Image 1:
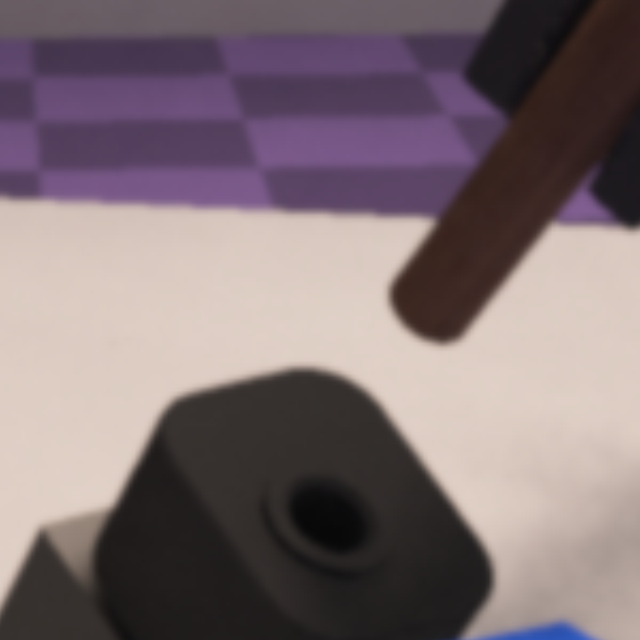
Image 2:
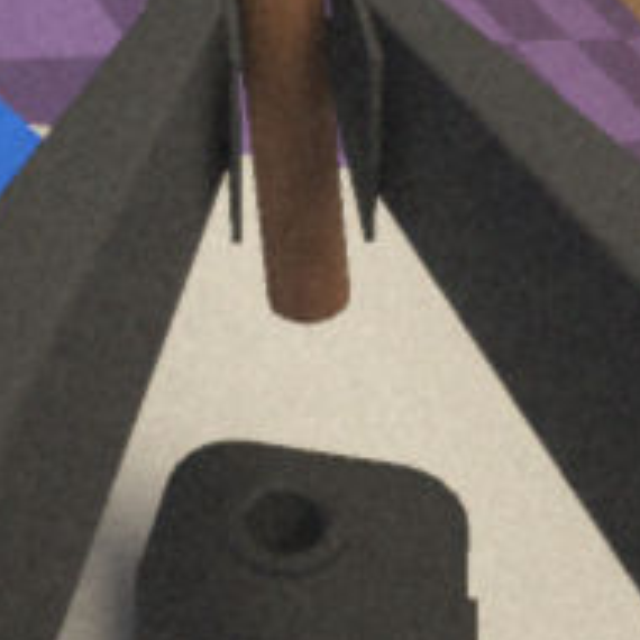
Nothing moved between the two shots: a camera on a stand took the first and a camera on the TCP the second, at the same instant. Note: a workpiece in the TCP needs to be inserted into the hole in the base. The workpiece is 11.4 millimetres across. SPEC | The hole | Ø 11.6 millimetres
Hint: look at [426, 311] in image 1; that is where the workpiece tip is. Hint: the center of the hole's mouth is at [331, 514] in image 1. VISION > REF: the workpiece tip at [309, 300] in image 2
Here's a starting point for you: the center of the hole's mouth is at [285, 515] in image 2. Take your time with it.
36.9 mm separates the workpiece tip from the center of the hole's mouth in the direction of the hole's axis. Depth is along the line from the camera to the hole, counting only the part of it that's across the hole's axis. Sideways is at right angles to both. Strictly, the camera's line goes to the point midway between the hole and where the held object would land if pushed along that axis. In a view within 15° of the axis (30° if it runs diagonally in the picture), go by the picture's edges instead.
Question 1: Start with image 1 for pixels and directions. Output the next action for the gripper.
Tilt the workpiece's back end 5 degrees left and 2 degrees away from the camera, pivoting on its tip. Shift the workpiece 3.1 mm right and 0.6 mm towards the camera. Then slide it straight in.
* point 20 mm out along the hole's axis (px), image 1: [391, 415]
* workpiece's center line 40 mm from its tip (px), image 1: [589, 96]
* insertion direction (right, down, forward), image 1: [-0.35, 0.57, 0.74]
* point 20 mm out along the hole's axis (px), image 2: [286, 404]
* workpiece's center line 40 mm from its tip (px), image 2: [282, 33]
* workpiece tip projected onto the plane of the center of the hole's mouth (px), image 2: [306, 512]
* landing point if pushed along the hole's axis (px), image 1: [313, 500]
